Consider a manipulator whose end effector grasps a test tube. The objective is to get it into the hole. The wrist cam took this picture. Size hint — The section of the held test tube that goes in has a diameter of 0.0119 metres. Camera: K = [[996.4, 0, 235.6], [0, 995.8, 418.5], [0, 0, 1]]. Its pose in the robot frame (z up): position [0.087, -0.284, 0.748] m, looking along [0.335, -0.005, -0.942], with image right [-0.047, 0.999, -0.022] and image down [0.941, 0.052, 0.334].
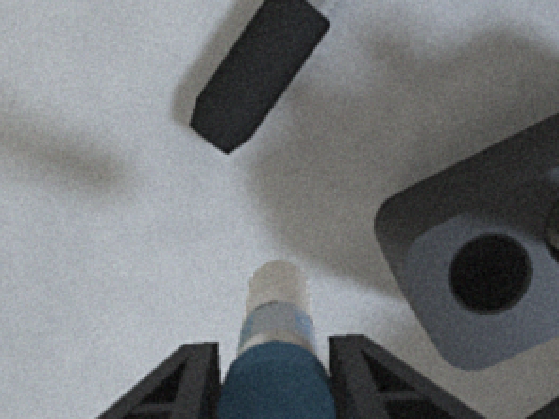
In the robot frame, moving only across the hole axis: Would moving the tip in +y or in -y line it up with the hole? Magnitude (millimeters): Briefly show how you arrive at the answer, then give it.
Move right ≈ 42.0 mm, along [-0.05, 1.00, 0.00]
Move down in the image ≈ -1.3 mm, along [1.00, 0.05, 0.00]
y: 42.0 × 1.0 + -1.3 × 0.05 = 41.9 mm
Answer: +y, 41.9 mm
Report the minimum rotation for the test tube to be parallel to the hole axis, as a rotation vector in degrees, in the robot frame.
[-1, 0, 0]
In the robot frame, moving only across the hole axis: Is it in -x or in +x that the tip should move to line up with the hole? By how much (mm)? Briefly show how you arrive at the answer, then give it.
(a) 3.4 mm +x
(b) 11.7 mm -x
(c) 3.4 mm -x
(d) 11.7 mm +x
Move right ≈ 42.0 mm, along [-0.05, 1.00, 0.00]
Move down in the image ≈ -1.3 mm, along [1.00, 0.05, 0.00]
x: 42.0 × -0.05 + -1.3 × 1.0 = -3.4 mm
Answer: c
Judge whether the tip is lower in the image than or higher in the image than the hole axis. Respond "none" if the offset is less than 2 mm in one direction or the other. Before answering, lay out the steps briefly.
Tip at [278, 290], hole at [489, 274]
Gap along the axis ≈ 9.3 mm
Pushed straight in, it lands at [277, 280]
Its miss has a component of 6.6 px down in the image
Scale that way ≈ 4.98 px/mm
Offset = 6.6 / 4.98 = 1.3 mm
Answer: none
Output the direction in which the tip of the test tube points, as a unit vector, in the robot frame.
[0.01, 0.02, -1.00]
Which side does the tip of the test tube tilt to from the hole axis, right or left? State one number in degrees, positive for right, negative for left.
1
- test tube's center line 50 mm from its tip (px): [277, 361]
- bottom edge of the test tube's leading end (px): [278, 317]
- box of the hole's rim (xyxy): [451, 236, 528, 311]
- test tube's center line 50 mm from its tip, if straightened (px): [285, 364]
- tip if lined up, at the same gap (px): [500, 284]
